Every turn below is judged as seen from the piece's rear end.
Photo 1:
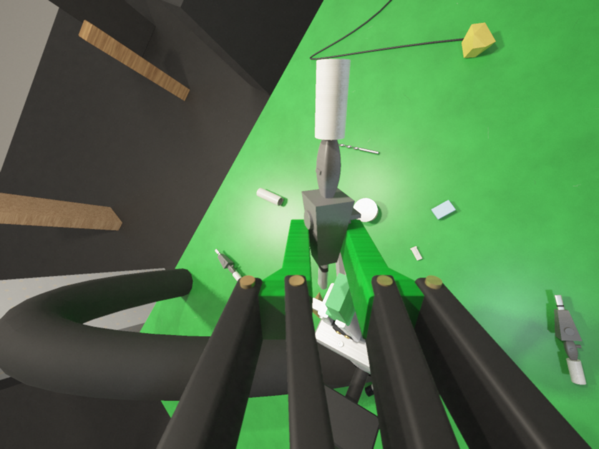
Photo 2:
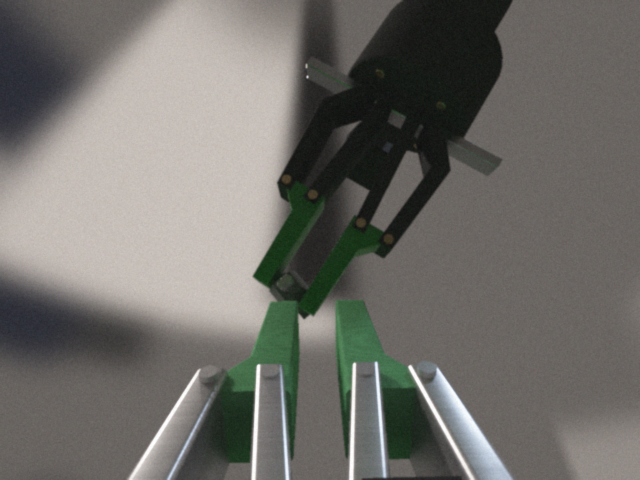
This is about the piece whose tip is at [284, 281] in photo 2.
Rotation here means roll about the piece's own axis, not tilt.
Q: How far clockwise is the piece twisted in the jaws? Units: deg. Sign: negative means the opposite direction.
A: -18

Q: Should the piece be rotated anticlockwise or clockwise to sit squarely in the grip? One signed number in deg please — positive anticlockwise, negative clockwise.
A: -18
